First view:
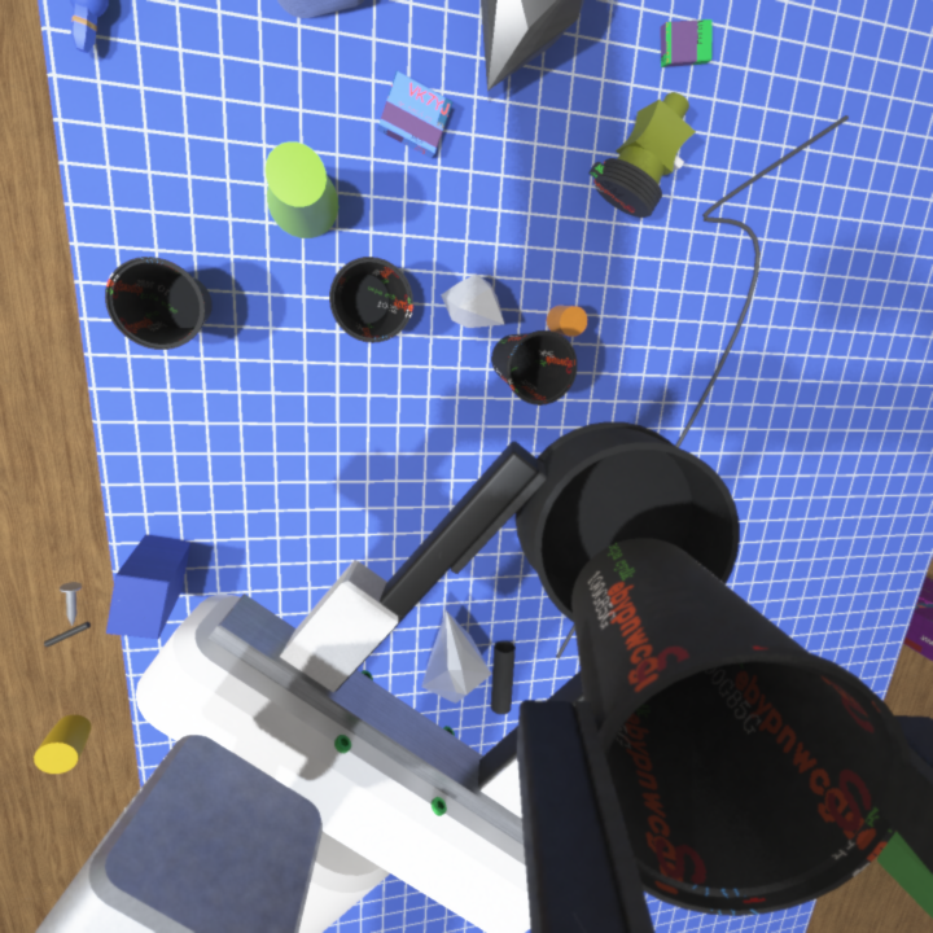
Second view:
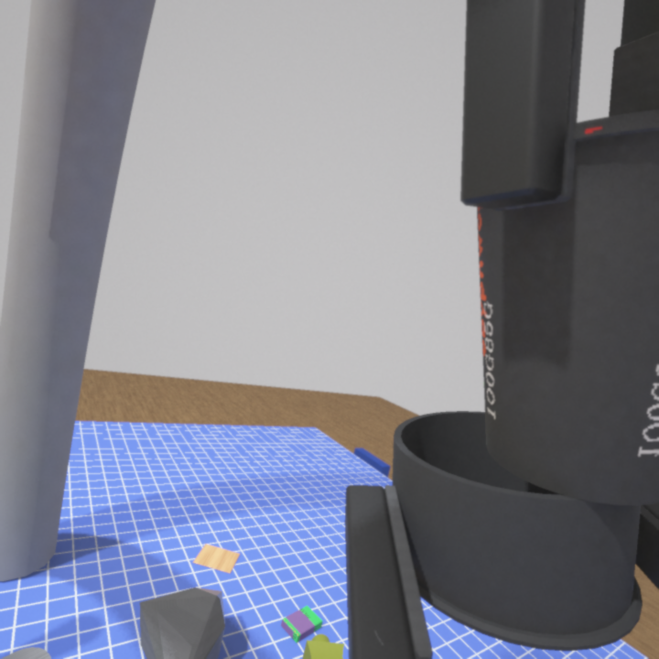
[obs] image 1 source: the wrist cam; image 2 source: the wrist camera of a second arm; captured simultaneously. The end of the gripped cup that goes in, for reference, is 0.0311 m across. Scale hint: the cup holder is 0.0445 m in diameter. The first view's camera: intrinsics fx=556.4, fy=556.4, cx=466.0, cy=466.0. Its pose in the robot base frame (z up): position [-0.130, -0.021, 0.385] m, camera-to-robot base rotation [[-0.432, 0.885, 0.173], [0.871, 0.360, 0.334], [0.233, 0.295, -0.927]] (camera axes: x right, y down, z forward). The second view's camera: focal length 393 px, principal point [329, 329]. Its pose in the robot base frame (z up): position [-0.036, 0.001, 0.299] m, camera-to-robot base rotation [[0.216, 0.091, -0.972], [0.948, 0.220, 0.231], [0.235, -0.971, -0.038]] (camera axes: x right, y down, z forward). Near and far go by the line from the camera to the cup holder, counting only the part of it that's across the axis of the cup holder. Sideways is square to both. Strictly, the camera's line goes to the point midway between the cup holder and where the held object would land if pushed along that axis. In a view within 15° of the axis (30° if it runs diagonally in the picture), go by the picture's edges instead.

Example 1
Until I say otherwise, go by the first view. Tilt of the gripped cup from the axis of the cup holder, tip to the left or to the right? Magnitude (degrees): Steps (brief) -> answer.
Tip at [638, 600]
50 mm back along its center line: [730, 765]
If it were straight, that would be at [753, 753]
The difference has a component of 21.0 px to the left
At about 6.78 px/mm, that's 21.0 / 6.78 = 3.1 mm
Its tail end leans asin(3.1 / 50) = 4° that way, so its tip points to the right
Final answer: 4° right
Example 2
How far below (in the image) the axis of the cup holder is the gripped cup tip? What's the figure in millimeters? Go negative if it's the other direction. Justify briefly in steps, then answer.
Tip at [638, 600], cup holder at [637, 544]
Gap along the axis ≈ 1.3 mm
Pushed straight in, it lands at [637, 598]
Its miss has a component of 53.7 px toward the bottom of the picture
Scale that way ≈ 4.05 px/mm
Offset = 53.7 / 4.05 = 13.3 mm
Final answer: +13.3
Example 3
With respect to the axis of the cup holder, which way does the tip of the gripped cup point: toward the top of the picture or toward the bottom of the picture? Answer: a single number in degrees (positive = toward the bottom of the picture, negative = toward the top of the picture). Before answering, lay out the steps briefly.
Tip at [638, 600]
50 mm back along its center line: [730, 765]
If it were straight, that would be at [753, 753]
The difference has a component of 13.0 px toward the bottom of the picture
At about 6.03 px/mm, that's 13.0 / 6.03 = 2.2 mm
Its tail end leans asin(2.2 / 50) = 3° that way, so its tip points toward the top of the picture
Final answer: -3
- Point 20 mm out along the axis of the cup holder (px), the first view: [671, 579]
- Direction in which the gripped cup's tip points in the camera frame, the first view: [0.03, -0.25, 0.97]
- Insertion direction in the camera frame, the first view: [-0.03, -0.21, 0.98]
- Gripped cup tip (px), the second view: [572, 457]
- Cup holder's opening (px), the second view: [504, 443]
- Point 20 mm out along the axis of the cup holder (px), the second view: [509, 352]
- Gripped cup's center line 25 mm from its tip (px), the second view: [585, 329]
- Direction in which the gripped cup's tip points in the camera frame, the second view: [0.01, 0.99, 0.16]
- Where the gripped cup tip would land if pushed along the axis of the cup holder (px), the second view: [572, 463]
